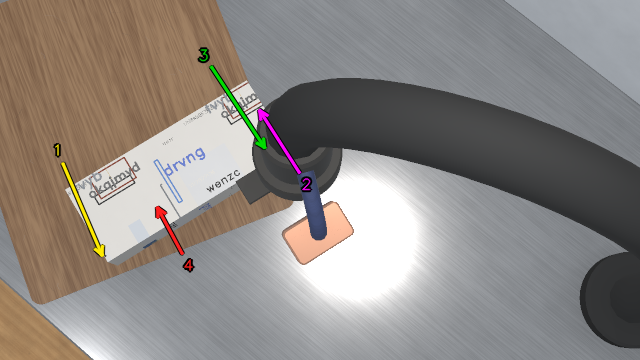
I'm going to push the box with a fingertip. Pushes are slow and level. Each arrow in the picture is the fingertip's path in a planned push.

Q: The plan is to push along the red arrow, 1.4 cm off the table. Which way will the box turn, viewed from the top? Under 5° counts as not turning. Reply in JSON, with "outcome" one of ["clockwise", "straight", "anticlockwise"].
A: {"outcome": "clockwise"}
